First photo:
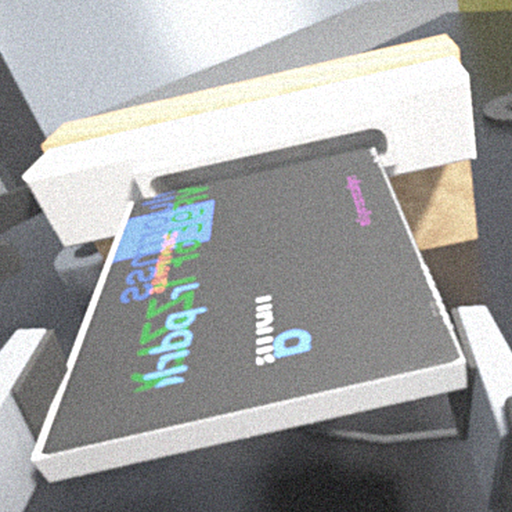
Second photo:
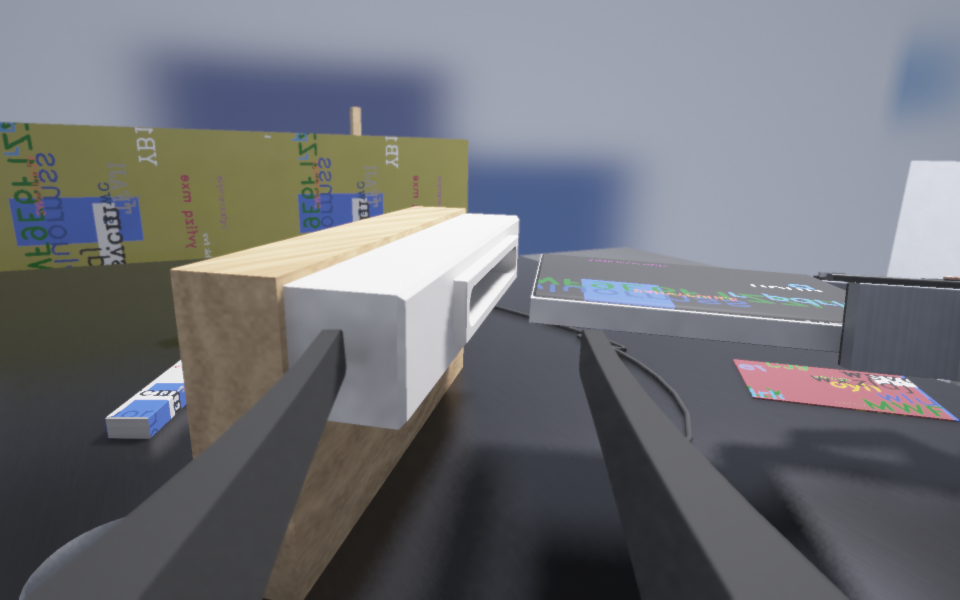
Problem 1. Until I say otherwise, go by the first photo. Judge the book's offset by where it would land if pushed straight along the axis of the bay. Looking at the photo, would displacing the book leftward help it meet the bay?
No
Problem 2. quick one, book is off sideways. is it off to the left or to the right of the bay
to the left
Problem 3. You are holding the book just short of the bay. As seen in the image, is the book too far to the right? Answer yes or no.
No
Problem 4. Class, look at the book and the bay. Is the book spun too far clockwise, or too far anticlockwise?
clockwise
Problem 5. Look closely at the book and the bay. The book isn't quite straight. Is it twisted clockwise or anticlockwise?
clockwise
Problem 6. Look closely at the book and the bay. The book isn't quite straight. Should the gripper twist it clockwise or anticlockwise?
anticlockwise
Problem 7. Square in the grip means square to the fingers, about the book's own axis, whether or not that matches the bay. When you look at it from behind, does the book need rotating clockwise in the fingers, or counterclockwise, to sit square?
clockwise
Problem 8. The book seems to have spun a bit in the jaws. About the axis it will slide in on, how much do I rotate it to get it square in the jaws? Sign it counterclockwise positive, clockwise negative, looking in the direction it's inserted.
-9°
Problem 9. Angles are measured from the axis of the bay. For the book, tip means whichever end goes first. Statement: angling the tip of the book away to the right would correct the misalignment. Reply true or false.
true
